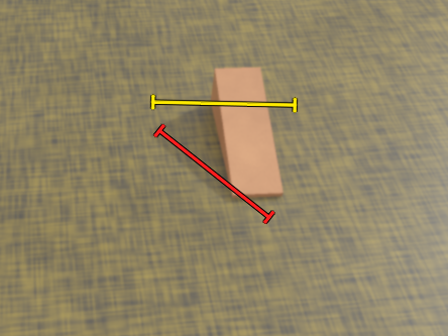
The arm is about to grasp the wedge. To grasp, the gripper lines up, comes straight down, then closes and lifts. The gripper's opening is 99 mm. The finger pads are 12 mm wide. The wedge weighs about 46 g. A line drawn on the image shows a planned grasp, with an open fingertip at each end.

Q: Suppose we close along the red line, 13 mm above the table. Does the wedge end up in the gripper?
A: No.
